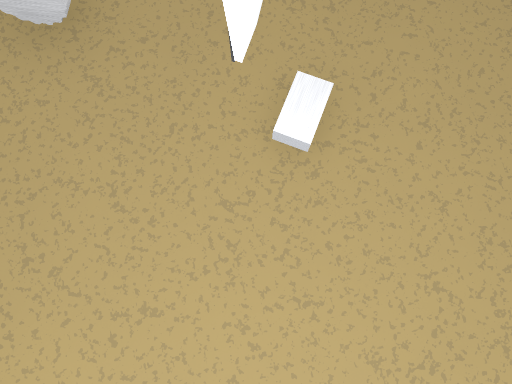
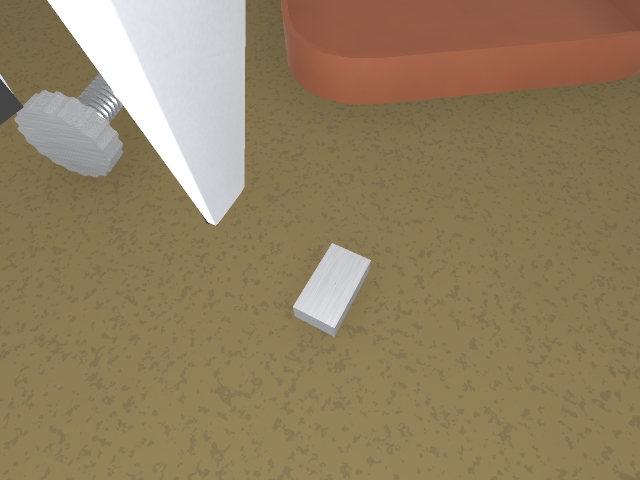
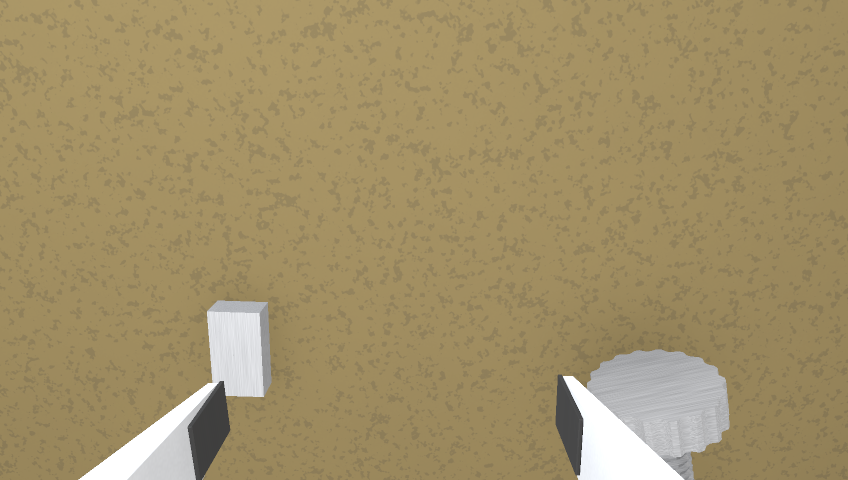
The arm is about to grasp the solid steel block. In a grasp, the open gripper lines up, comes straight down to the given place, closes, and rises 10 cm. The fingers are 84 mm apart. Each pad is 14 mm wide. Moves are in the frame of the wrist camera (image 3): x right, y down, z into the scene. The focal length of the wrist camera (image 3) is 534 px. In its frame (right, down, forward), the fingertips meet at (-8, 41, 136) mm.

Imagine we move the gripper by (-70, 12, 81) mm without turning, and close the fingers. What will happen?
It's held firmly, and lifts cleanly.

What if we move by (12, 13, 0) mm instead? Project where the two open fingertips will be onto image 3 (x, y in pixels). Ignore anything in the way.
(275, 456) and (604, 450)

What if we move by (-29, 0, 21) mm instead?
(154, 383) and (439, 378)

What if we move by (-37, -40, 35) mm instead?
(153, 246) and (413, 240)
